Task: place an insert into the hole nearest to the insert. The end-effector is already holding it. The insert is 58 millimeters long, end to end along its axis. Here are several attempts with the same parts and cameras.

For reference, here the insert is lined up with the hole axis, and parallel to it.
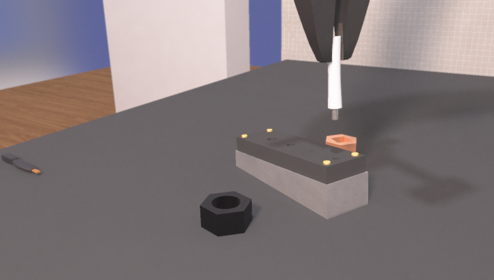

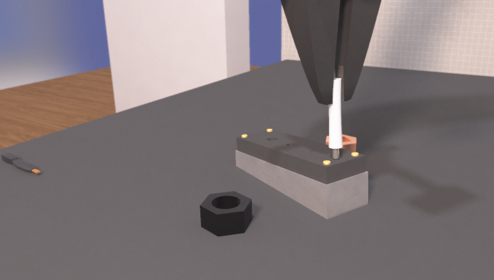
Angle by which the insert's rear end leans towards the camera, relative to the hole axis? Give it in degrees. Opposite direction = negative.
0
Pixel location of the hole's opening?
[336, 158]
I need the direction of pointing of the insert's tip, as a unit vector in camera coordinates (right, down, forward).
[0.07, 0.96, 0.25]

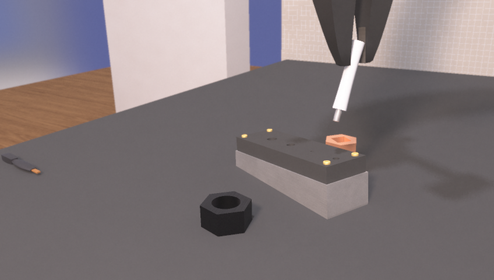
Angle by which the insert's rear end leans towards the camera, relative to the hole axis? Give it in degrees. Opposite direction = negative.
-15
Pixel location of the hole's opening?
[336, 158]
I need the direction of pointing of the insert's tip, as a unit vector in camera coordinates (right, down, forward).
[-0.25, 0.97, 0.06]

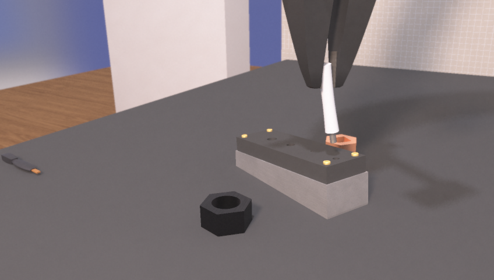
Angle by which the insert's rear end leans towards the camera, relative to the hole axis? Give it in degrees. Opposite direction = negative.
5
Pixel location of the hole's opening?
[336, 158]
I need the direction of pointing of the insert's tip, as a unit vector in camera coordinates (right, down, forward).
[0.17, 0.93, 0.31]

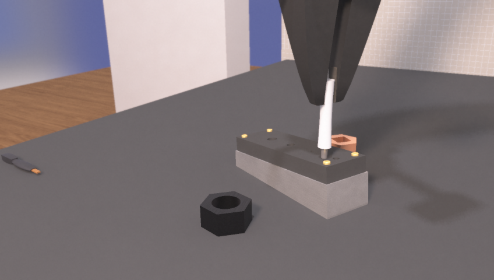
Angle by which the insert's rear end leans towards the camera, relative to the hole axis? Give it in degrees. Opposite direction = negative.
3
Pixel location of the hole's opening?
[336, 158]
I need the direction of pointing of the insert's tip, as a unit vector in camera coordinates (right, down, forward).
[0.01, 0.95, 0.32]

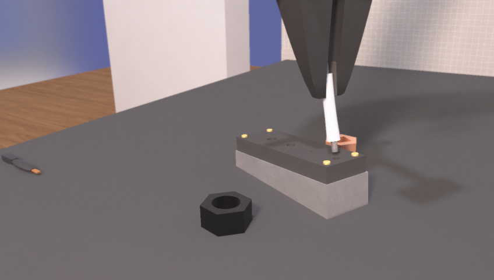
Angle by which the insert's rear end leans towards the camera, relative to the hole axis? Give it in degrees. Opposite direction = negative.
-6
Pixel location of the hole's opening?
[336, 158]
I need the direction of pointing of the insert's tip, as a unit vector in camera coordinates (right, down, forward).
[0.15, 0.98, 0.14]
